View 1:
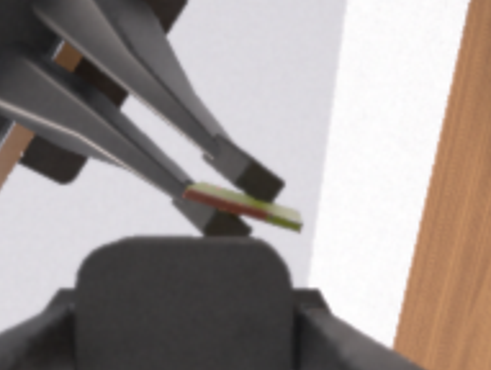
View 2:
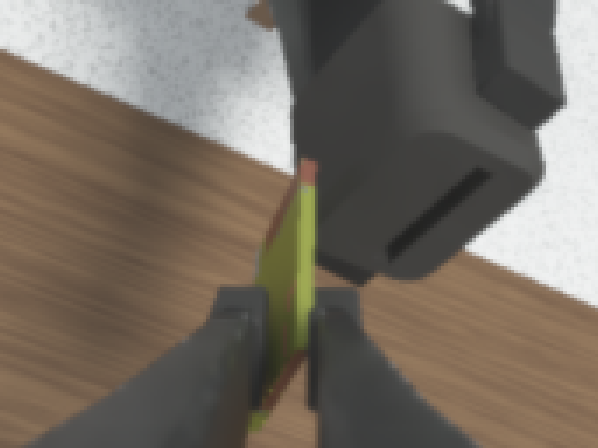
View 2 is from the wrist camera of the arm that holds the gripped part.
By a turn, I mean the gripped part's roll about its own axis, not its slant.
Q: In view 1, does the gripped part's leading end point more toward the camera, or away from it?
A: toward
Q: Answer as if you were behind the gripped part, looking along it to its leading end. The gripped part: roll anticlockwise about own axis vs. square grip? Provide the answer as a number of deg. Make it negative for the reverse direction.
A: -18.1
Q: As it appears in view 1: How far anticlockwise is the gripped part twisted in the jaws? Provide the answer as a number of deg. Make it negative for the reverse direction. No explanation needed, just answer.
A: +18.1
